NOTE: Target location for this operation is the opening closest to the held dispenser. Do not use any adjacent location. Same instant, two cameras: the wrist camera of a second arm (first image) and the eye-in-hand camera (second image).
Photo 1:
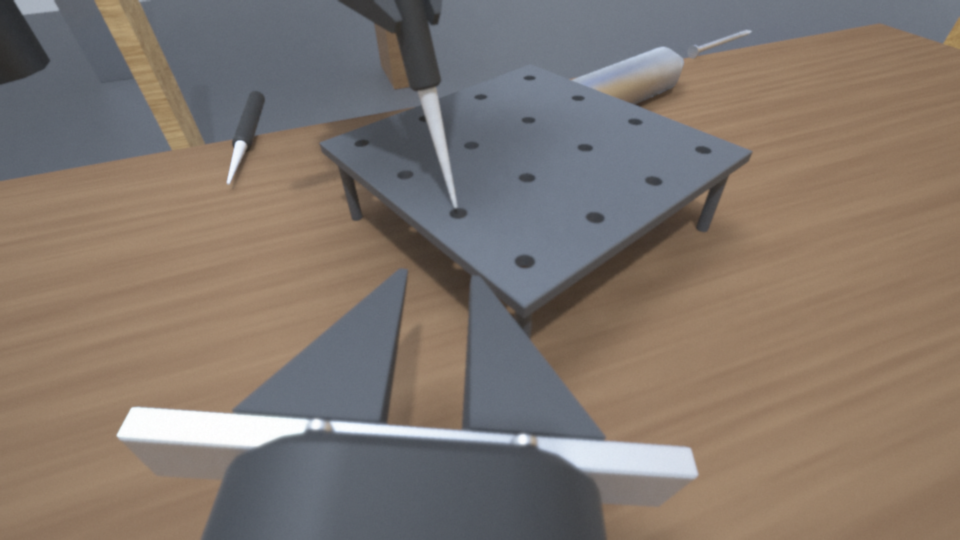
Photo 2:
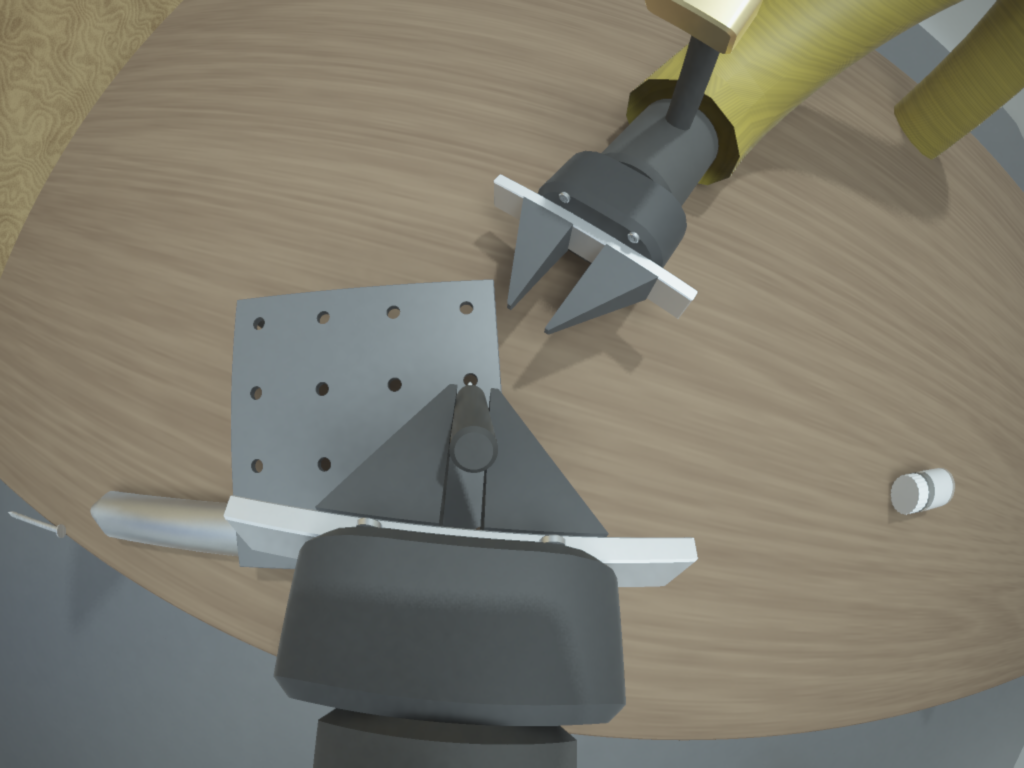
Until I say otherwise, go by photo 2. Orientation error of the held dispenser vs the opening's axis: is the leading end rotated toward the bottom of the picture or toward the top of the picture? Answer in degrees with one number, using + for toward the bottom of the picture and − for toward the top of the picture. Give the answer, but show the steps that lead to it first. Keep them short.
Leading end at [470, 383]
50 mm back along its center line: [471, 406]
If it were straight, that would be at [472, 353]
The difference has a component of 52.2 px toward the bottom of the picture
At about 3.47 px/mm, that's 52.2 / 3.47 = 15.0 mm
Its upper end leans asin(15.0 / 50) = 17° that way, so its leading end points toward the top of the picture
Answer: -17
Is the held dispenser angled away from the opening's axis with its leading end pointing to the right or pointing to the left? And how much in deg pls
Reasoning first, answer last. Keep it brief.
Leading end at [470, 383]
50 mm back along its center line: [471, 406]
If it were straight, that would be at [472, 353]
The difference has a component of 0.0 px to the right
At about 3.53 px/mm, that's 0.0 / 3.53 = 0.0 mm
Its upper end leans asin(0.0 / 50) = 0° that way
Answer: 0 deg
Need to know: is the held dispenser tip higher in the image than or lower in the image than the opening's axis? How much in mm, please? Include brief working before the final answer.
Leading end at [470, 383], opening at [470, 380]
Gap along the axis ≈ 1.4 mm
Pushed straight in, it lands at [470, 384]
Its miss has a component of 4.3 px toward the bottom of the picture
Scale that way ≈ 2.5 px/mm
Offset = 4.3 / 2.5 = 1.7 mm
Answer: lower, 1.7 mm
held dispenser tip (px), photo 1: [455, 207]
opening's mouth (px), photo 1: [458, 213]
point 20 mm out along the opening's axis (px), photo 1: [454, 157]
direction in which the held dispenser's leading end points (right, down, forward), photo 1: [0.20, 0.86, 0.48]
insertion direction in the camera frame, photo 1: [0.03, 0.72, 0.69]
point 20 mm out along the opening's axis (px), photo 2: [471, 369]
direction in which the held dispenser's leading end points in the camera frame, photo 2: [-0.10, -0.13, 0.99]
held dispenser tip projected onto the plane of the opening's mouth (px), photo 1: [455, 210]
